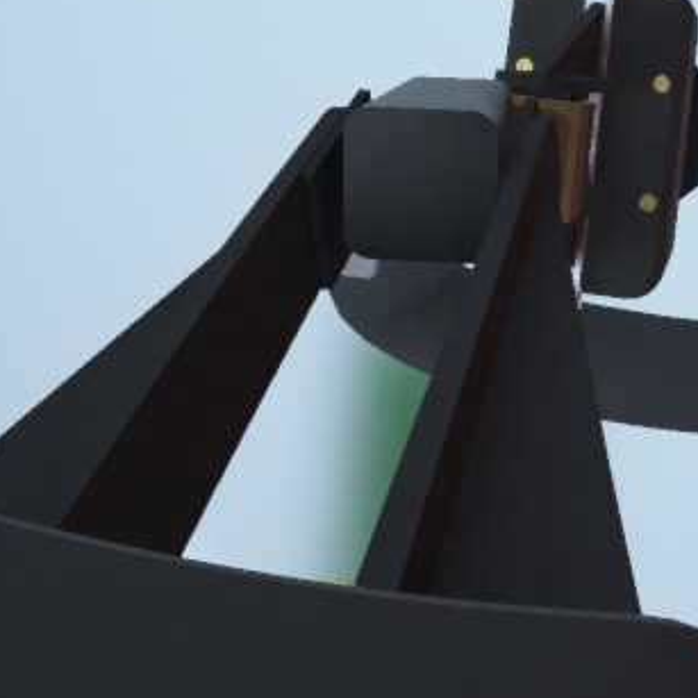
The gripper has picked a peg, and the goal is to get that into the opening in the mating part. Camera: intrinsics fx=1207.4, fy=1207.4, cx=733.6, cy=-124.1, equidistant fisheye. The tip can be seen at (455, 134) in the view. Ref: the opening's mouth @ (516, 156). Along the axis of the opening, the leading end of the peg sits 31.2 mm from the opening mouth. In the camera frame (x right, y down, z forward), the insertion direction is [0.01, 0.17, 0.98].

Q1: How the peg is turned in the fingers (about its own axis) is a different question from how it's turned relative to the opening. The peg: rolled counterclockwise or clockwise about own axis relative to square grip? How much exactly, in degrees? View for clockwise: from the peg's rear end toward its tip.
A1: 0°
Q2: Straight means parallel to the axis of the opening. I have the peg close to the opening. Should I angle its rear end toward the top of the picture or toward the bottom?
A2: Top
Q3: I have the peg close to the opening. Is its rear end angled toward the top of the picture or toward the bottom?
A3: Bottom
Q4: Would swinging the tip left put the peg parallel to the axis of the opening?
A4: No
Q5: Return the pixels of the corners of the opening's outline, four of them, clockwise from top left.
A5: (472, 98), (572, 112), (560, 213), (461, 198)
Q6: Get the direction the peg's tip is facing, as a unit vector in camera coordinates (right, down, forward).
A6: [-0.15, 0.10, 0.98]
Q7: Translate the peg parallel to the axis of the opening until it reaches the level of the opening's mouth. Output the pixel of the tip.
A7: (492, 128)
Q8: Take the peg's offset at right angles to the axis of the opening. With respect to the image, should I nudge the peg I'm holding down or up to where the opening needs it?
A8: down
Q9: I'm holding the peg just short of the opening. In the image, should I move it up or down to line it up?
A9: down
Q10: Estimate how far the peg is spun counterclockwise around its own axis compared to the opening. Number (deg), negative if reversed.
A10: 6
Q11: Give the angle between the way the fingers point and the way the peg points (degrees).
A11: 23°
